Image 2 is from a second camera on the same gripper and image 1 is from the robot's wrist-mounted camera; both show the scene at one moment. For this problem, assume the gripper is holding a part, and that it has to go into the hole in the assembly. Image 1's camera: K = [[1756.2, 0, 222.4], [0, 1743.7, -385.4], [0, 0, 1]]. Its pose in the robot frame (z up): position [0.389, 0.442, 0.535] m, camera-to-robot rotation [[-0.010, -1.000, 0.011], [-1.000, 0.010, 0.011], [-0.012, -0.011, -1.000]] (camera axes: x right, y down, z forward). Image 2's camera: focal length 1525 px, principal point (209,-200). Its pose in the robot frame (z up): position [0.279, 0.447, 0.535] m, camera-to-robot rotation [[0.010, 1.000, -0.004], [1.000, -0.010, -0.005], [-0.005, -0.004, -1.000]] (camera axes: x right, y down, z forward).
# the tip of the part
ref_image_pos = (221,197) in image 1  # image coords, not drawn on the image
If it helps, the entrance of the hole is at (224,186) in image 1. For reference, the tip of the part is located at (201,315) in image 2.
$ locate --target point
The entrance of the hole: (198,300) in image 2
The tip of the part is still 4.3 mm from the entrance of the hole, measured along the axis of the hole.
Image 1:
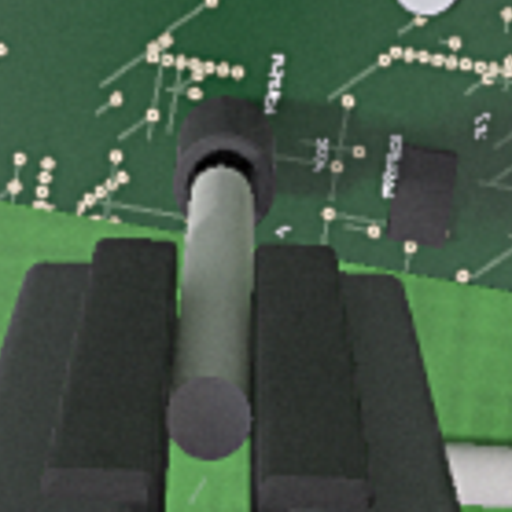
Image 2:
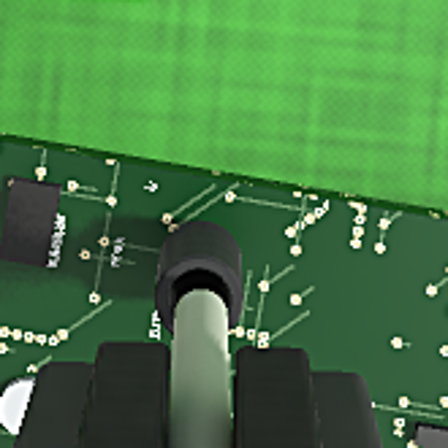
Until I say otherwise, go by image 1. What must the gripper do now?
It's lined up and straight, so guide it straight in.

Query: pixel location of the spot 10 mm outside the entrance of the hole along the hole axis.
(223,220)

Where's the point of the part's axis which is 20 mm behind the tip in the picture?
(217,272)

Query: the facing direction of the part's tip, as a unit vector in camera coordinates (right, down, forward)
[0.02, 0.02, 1.00]

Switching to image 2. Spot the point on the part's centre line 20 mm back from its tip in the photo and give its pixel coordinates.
(200,385)

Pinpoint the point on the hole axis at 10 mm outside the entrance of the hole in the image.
(197,330)

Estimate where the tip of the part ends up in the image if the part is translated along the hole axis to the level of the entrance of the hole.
(201,302)

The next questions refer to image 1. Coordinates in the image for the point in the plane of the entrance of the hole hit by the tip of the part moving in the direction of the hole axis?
(221,183)
